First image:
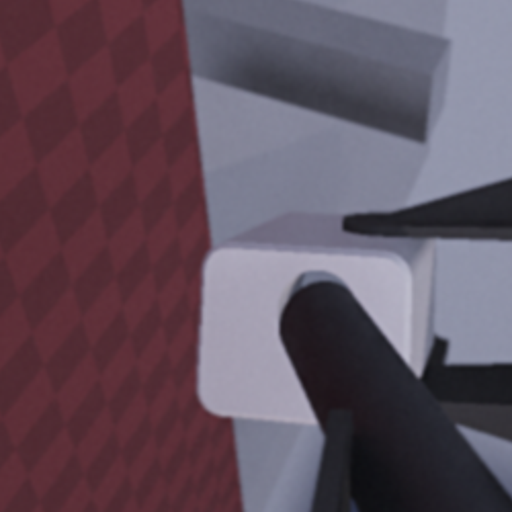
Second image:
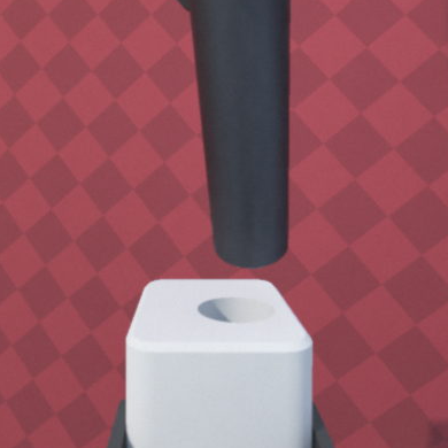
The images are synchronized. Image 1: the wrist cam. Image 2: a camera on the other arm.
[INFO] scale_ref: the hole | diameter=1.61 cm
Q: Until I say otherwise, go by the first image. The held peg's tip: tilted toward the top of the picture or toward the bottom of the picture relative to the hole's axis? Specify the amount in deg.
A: up, 7°

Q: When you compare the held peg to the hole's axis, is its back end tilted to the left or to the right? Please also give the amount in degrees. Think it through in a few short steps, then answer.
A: Tip at [318, 320]
50 mm back along its center line: [420, 488]
If it were straight, that would be at [203, 443]
The difference has a component of 203.4 px to the right
At about 8.62 px/mm, that's 203.4 / 8.62 = 23.6 mm
Its back end leans asin(23.6 / 50) = 28° that way, so its tip points to the left
So: right, 28°

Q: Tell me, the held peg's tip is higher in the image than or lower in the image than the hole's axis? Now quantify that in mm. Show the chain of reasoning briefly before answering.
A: Tip at [318, 320], hole at [317, 312]
Gap along the axis ≈ 13.6 mm
Pushed straight in, it lands at [337, 300]
Its miss has a component of 13.0 px toward the top of the picture
Scale that way ≈ 5.36 px/mm
Offset = 13.0 / 5.36 = 2.4 mm
So: higher, 2.4 mm
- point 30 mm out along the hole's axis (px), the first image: [267, 364]
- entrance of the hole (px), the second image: [235, 309]
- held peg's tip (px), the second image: [250, 247]
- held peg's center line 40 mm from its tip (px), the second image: [241, 44]
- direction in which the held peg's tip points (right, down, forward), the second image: [0.11, 0.86, 0.49]
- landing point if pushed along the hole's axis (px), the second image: [250, 315]
